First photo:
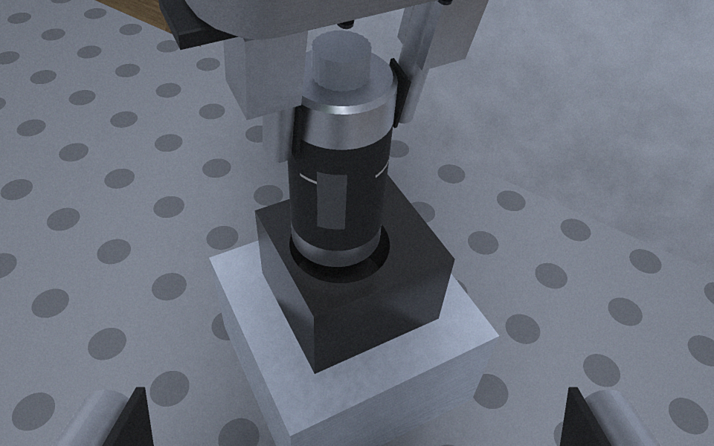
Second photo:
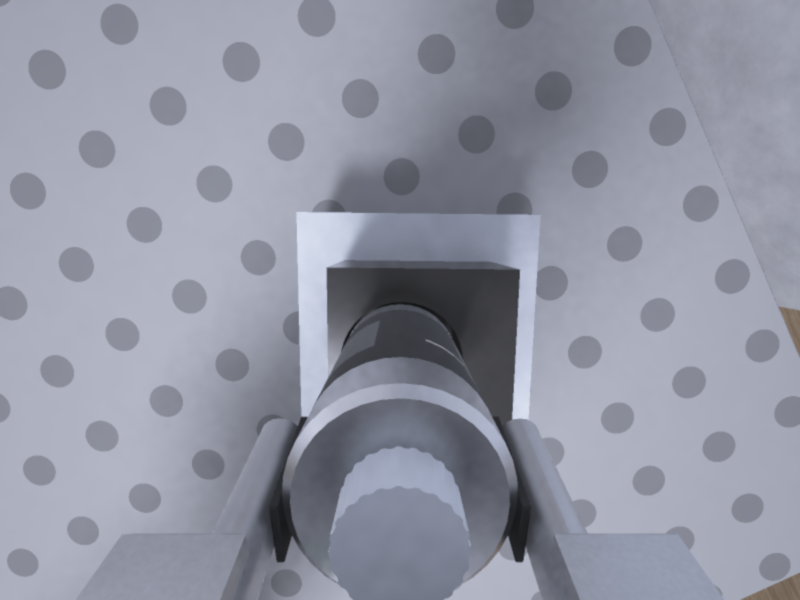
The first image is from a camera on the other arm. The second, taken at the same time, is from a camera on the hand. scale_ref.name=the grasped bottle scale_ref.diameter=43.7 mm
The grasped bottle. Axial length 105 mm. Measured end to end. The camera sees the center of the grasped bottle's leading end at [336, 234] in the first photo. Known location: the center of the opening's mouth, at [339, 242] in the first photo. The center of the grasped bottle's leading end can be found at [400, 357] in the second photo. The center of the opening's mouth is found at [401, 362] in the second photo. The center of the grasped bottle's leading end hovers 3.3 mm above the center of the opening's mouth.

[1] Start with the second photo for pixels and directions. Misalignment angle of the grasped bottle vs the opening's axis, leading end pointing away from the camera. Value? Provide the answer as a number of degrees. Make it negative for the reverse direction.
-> 0

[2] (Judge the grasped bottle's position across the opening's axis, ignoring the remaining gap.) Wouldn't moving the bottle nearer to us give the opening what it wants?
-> No

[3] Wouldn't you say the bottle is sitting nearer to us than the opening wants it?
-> Yes
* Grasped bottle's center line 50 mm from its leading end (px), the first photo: [338, 159]
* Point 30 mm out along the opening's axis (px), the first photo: [341, 200]
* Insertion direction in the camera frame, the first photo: [-0.05, 0.67, 0.74]
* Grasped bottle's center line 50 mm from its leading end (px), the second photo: [400, 408]
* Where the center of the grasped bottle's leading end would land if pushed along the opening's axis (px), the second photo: [400, 355]
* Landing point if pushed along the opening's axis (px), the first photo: [335, 238]
